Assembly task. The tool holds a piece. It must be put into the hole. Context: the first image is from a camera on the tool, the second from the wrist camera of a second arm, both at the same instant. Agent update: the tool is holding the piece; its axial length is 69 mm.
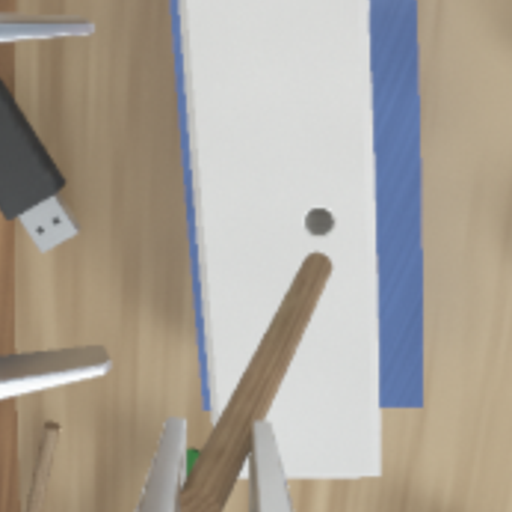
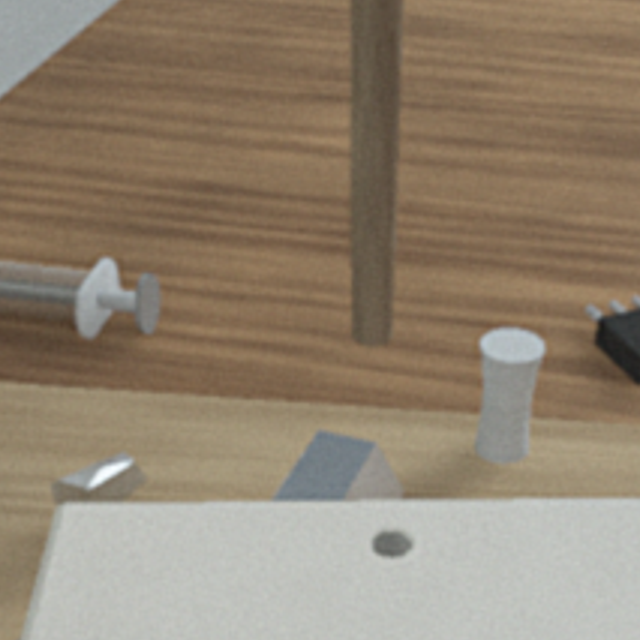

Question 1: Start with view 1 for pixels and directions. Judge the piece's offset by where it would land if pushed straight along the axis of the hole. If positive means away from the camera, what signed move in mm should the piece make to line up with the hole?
+3.0 mm
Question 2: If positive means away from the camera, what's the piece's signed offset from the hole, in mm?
-3.0 mm
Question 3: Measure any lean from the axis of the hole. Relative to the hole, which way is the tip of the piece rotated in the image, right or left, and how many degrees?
Right, 7 degrees
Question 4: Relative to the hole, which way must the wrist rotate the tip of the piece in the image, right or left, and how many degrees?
Left, 7 degrees
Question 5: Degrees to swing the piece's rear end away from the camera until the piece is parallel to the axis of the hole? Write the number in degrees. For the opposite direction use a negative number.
-1
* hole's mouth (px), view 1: (319, 222)
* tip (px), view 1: (317, 266)
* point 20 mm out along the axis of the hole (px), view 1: (313, 261)
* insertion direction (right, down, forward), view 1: [0.10, -0.29, 0.95]
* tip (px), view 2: (372, 333)
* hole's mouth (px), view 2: (391, 542)
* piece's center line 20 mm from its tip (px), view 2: (374, 174)
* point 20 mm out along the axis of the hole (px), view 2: (395, 414)
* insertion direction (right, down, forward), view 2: [-0.02, 0.75, 0.66]
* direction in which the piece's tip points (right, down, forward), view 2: [-0.02, 0.66, 0.75]
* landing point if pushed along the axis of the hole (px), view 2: (369, 536)
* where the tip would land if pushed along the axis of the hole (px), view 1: (324, 207)
